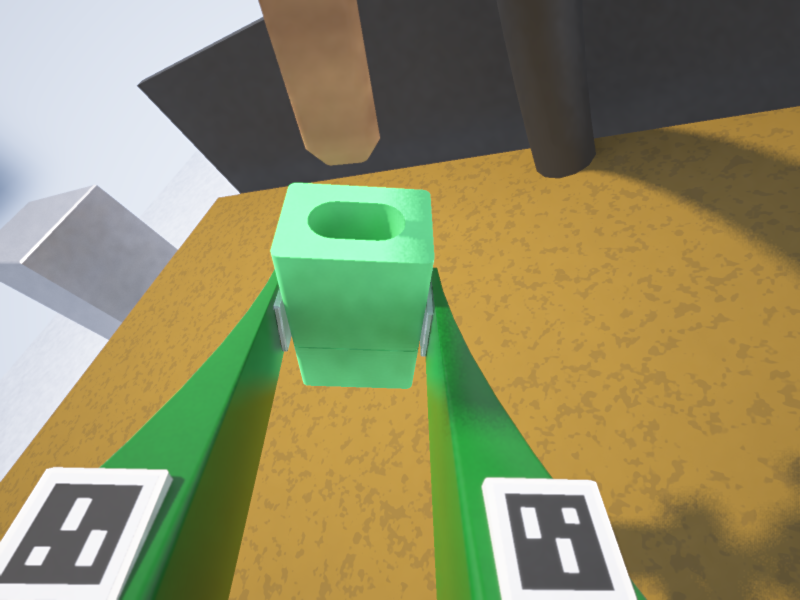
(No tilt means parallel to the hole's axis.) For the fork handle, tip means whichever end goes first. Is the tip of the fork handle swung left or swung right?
It's swung right.
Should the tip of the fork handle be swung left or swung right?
It should be swung left.
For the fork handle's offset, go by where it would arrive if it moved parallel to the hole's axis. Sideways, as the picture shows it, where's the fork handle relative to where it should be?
Too far left
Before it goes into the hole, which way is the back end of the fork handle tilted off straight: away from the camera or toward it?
The back end is tilted 2° away from the camera.
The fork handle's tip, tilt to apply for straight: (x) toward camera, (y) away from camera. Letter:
y
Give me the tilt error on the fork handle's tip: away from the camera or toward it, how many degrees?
Toward the camera, 2°
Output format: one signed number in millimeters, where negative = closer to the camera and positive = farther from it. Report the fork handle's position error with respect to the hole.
1
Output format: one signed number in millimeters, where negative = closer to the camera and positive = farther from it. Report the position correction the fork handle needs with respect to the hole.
-1
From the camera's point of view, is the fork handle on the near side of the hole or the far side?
The far side.
